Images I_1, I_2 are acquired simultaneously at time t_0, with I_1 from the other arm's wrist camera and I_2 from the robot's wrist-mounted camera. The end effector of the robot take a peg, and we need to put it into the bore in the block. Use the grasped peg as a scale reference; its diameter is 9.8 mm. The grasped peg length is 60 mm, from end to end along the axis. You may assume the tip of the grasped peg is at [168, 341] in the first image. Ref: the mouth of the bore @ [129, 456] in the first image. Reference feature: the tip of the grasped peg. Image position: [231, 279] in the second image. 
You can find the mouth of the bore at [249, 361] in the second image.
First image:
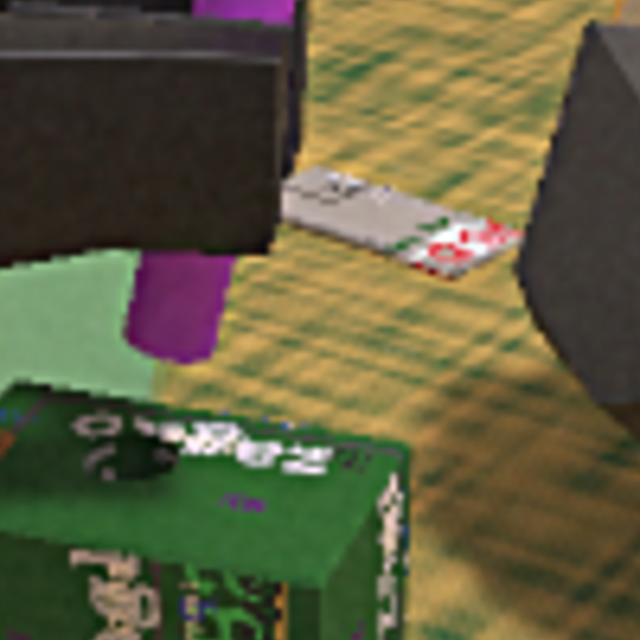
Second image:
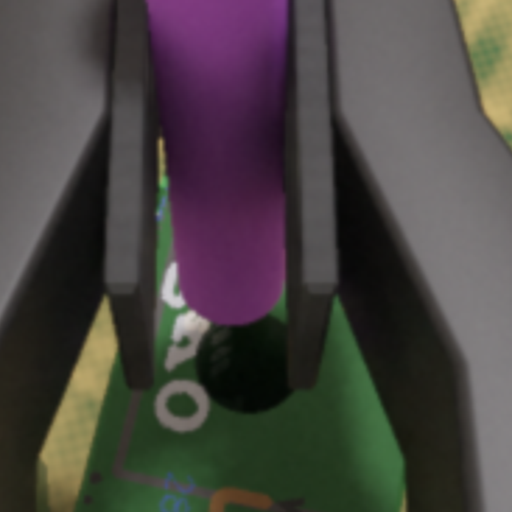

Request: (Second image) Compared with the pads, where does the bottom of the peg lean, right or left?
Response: Right
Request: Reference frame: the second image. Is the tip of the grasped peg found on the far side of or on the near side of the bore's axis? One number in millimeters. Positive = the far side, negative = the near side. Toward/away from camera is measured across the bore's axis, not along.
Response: 4.1
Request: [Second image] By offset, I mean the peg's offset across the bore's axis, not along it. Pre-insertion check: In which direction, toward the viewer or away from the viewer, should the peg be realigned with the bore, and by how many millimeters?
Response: Toward the viewer, 4.1 mm
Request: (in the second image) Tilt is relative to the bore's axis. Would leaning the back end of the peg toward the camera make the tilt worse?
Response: No
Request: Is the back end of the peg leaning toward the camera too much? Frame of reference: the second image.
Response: No
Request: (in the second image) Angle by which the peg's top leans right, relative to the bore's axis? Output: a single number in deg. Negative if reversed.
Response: -2.6
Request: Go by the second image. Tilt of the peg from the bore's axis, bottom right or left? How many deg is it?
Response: Right, 2.6 degrees
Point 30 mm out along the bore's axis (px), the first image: [120, 195]
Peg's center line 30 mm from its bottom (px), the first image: [227, 75]
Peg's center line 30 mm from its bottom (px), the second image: [219, 61]
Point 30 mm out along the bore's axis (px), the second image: [256, 256]
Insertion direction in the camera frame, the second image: [0.00, 0.48, 0.88]
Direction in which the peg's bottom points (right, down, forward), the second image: [0.03, 0.66, 0.75]
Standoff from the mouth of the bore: 12.9 mm
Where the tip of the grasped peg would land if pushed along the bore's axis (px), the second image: [230, 321]
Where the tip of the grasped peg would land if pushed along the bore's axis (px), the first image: [171, 450]
